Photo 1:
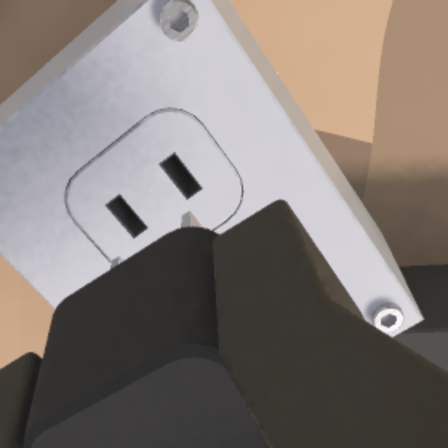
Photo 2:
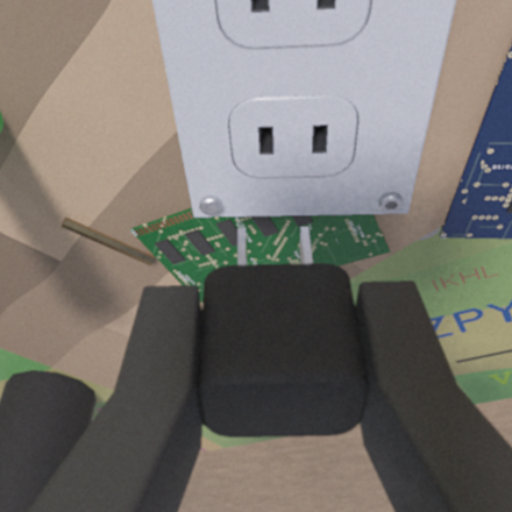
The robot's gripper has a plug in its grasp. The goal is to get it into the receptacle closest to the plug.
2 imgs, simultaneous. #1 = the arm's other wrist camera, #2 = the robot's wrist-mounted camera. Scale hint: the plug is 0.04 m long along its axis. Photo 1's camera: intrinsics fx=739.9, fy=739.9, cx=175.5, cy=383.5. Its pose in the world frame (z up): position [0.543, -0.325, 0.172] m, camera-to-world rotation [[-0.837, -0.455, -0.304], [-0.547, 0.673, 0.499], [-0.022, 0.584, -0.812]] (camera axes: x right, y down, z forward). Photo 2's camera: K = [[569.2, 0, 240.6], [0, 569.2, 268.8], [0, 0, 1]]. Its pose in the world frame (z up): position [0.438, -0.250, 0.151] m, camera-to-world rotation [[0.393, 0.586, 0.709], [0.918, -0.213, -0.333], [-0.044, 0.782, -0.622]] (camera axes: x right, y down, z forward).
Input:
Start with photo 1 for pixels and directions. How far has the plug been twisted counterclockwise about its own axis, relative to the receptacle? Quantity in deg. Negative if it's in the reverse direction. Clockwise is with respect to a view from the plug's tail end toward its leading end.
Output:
-2
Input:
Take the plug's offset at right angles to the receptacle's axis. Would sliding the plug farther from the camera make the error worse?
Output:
No
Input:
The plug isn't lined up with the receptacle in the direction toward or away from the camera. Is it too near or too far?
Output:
Too near
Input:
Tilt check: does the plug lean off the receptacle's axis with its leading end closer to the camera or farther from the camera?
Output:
Closer
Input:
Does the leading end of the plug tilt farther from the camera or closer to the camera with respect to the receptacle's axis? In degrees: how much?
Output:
5° closer
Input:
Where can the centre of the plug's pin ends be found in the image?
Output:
(162, 250)
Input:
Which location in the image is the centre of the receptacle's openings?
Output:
(153, 196)
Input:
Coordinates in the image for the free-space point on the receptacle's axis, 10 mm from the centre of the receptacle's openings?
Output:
(150, 218)
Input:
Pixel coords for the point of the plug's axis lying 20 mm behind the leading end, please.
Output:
(158, 332)
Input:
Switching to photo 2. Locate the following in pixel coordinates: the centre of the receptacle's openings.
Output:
(292, 140)
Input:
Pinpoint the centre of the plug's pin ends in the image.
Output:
(272, 237)
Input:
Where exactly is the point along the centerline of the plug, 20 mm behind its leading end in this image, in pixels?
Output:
(277, 312)
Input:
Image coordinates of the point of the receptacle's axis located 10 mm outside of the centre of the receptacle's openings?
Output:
(293, 168)
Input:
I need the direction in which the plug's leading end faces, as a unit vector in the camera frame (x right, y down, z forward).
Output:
[0.00, -0.73, 0.69]
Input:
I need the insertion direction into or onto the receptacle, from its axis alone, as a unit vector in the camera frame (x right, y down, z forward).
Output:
[0.04, -0.78, 0.62]
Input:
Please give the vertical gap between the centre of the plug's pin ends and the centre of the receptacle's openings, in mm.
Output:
30
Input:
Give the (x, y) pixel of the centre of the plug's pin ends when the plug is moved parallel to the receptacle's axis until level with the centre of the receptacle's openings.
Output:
(274, 144)
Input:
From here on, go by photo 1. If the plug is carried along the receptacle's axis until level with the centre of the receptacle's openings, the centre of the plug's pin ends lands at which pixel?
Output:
(168, 177)
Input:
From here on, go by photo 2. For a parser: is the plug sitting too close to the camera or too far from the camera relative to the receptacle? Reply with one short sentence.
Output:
It is too far from the camera.
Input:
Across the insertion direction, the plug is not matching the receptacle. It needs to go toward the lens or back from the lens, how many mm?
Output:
Toward the lens, 1 mm.
